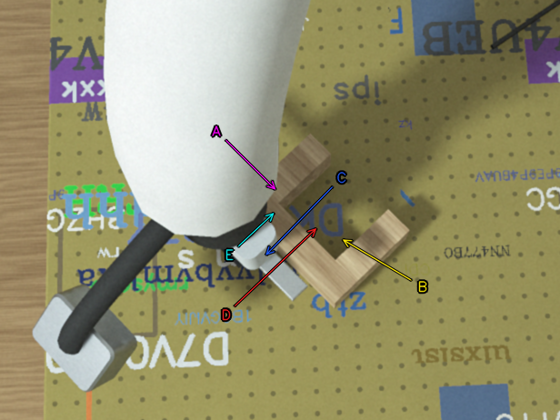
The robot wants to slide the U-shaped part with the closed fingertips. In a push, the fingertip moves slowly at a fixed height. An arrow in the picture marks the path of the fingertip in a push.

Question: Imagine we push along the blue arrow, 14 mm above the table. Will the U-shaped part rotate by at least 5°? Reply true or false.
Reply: true
